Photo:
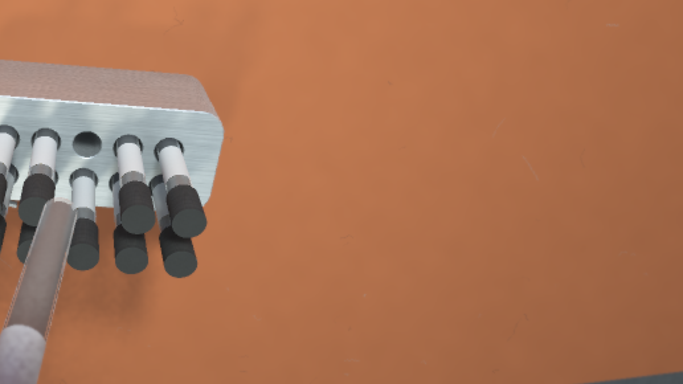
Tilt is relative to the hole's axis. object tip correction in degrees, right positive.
-7.0
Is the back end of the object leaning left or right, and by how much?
Left, 7.0°
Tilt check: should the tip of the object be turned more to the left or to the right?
left
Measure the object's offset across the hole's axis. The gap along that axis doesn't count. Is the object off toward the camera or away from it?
toward
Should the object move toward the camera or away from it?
away
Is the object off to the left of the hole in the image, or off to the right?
It's off to the left.
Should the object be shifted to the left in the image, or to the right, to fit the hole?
It should be shifted to the right.
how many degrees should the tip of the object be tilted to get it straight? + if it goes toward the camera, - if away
-2.6°
